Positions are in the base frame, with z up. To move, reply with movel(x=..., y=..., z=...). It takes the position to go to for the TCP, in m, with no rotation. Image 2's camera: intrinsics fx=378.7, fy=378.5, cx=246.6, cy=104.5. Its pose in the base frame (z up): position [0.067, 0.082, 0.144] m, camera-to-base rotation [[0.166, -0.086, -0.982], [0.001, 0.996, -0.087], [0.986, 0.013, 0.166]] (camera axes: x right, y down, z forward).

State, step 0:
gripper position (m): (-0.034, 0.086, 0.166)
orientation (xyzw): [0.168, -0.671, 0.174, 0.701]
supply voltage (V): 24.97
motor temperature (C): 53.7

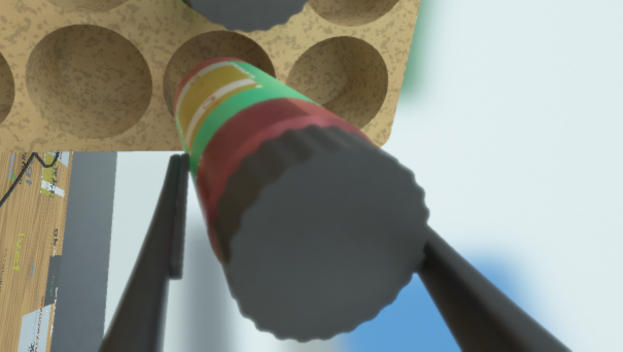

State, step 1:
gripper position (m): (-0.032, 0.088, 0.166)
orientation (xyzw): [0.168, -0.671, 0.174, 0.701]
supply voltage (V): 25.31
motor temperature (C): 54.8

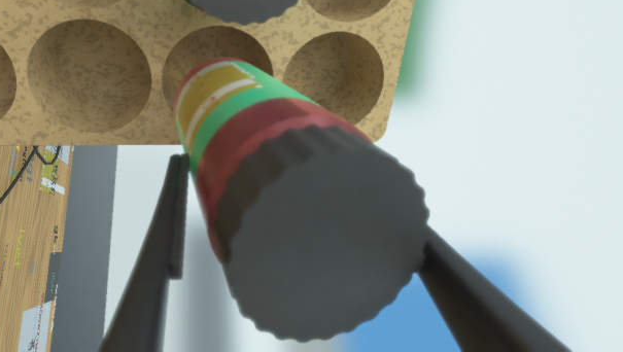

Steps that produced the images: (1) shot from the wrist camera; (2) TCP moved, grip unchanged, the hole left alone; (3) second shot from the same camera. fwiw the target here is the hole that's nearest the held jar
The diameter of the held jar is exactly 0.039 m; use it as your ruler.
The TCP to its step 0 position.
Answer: movel(x=-0.034, y=0.086, z=0.166)
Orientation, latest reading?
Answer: [0.168, -0.671, 0.174, 0.701]
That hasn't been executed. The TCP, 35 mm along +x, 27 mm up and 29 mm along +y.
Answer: movel(x=0.003, y=0.117, z=0.193)
